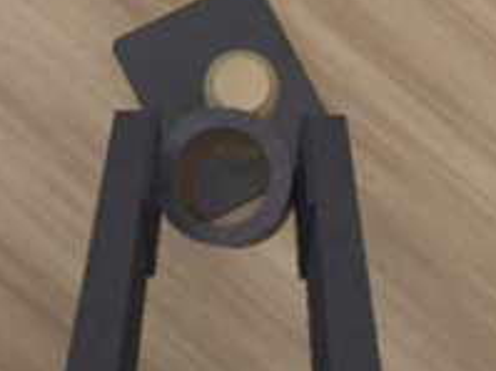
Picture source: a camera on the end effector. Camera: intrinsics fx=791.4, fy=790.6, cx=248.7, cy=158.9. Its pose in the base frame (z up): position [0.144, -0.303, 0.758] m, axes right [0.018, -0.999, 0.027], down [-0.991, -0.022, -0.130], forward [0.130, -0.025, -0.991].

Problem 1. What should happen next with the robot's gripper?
Swing the gripped collar's top 8° to the right, pivoting on its leading end. Shift the gripped collar 0.10 cm to the right and 2.10 cm toward the top of the picture. Then push it straight on.
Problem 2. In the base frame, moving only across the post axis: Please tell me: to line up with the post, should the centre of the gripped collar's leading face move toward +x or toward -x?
+x
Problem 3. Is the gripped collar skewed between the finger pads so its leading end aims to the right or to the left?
Right
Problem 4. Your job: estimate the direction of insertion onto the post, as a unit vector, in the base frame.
[0.00, 0.00, -1.00]
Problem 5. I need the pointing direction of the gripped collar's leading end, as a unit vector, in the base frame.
[0.00, -0.14, -0.99]
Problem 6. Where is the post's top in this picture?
(241, 84)
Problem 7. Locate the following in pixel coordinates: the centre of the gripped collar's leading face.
(236, 187)
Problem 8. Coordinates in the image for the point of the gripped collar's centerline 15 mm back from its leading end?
(225, 179)
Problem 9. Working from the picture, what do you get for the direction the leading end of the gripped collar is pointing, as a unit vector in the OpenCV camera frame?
[0.11, 0.13, 0.98]
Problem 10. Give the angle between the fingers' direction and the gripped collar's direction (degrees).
51°
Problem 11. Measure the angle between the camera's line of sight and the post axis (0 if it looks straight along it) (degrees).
13°
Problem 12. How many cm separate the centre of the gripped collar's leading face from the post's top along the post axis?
Can't tell exactly from nearly end-on: roughly 0.00 to 0.70 cm. A side view would settle it.
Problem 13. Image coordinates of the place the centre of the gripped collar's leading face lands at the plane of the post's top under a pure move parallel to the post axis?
(236, 188)
